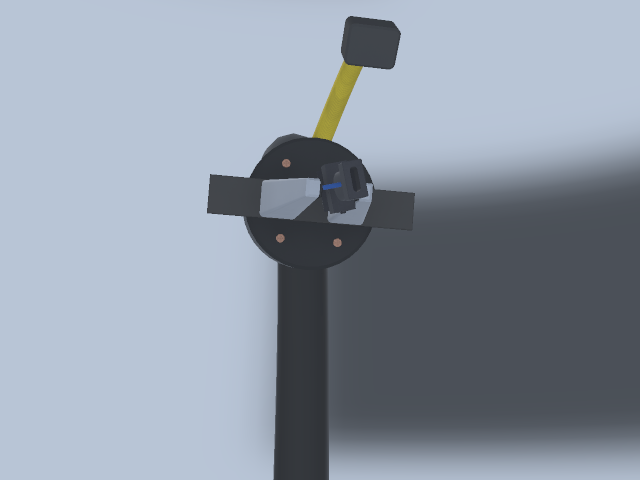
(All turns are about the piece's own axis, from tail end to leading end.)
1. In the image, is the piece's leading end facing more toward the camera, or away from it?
Toward

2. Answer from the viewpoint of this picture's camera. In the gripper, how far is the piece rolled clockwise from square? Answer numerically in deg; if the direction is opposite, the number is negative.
-16
